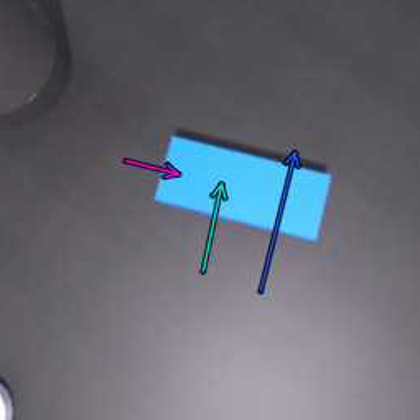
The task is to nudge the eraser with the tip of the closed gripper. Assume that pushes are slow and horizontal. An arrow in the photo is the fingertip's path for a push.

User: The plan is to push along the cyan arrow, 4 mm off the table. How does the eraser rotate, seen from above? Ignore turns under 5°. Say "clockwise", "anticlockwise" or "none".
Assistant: clockwise

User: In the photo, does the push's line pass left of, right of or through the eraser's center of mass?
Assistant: Left of it

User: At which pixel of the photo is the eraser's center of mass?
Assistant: [243, 189]

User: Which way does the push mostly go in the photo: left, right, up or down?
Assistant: up

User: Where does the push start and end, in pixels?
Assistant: From [203, 272] to [221, 184]
